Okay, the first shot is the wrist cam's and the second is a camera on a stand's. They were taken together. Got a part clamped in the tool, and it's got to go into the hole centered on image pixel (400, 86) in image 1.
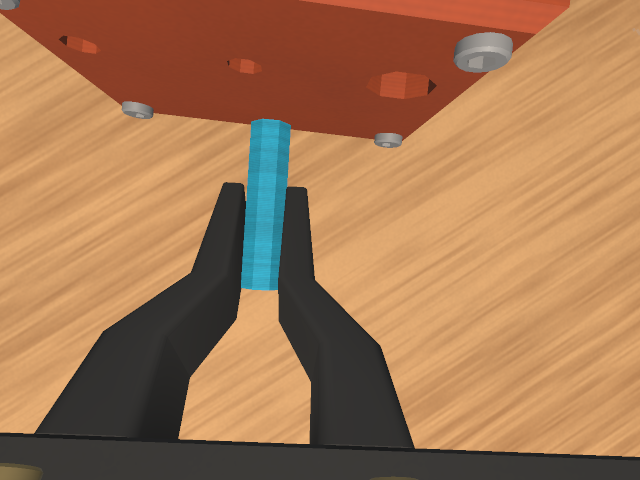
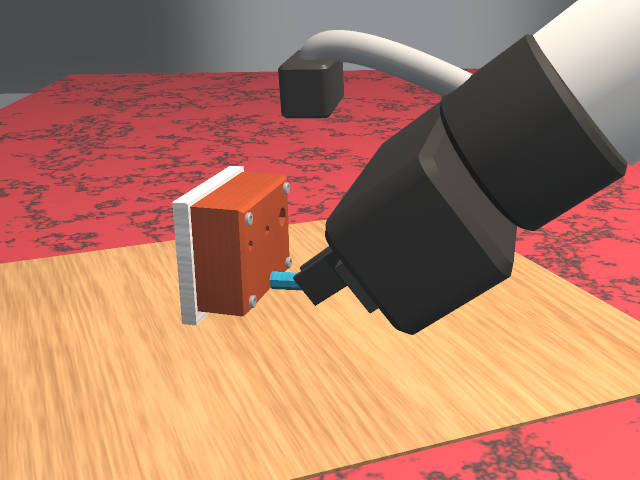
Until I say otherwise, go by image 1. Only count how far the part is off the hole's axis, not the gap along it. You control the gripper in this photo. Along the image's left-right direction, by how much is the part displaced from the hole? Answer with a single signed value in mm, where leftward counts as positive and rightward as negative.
+21 mm

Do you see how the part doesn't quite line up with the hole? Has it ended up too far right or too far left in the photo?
It's ended up too far left.

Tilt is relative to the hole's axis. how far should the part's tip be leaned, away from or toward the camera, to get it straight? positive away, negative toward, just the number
-2.2°

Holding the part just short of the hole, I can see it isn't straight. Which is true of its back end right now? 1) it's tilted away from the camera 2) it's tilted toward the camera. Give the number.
2

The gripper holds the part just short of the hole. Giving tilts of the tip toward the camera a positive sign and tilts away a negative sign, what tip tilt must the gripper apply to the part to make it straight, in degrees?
+2.2°

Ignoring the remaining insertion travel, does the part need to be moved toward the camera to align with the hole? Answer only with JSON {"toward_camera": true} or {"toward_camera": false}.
{"toward_camera": true}

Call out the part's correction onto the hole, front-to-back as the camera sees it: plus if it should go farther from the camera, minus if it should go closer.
-25 mm

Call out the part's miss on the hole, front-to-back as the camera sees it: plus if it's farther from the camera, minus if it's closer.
+25 mm

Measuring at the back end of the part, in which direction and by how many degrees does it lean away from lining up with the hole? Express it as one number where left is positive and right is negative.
-2.4°
